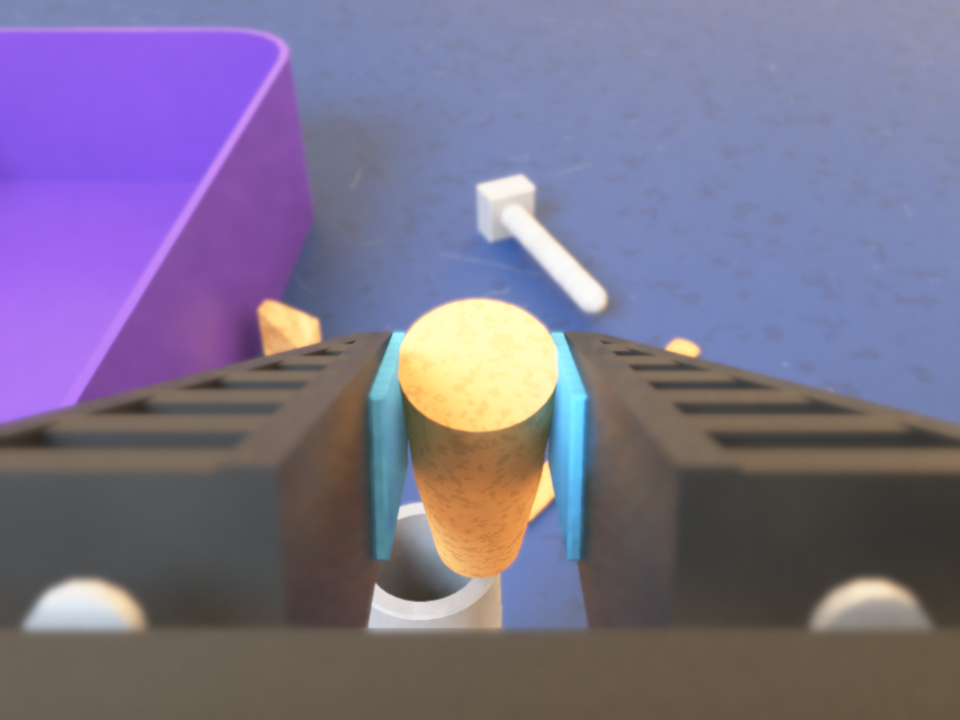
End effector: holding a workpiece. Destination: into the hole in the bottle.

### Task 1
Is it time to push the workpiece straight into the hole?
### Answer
No. Swing the workpiece's rear end 16.2° away from the camera, pivoting on its tip. Move the workpiece 7.6 mm left and 2.9 mm away from the camera. Then slide it straight in.
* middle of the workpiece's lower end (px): [478, 537]
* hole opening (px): [424, 555]
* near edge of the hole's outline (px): [426, 601]
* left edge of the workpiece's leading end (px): [435, 540]
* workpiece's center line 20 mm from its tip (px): [478, 464]
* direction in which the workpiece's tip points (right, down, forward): [0.00, 0.58, 0.81]
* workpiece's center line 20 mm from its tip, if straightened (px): [473, 427]
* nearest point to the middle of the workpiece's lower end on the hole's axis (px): [421, 525]
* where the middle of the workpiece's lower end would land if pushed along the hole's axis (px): [479, 567]
